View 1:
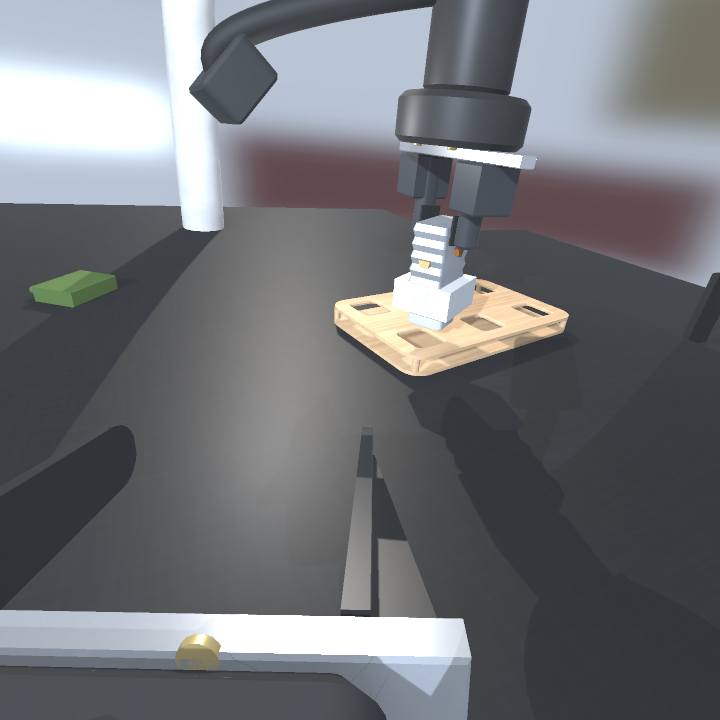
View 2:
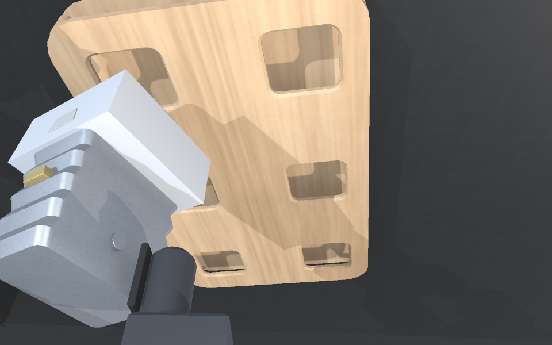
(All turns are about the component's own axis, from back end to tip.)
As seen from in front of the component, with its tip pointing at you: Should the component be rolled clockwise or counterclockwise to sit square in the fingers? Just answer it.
Counterclockwise
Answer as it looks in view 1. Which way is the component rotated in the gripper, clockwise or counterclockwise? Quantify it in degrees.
30° counterclockwise
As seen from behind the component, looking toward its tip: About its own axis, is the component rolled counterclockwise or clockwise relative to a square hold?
Counterclockwise
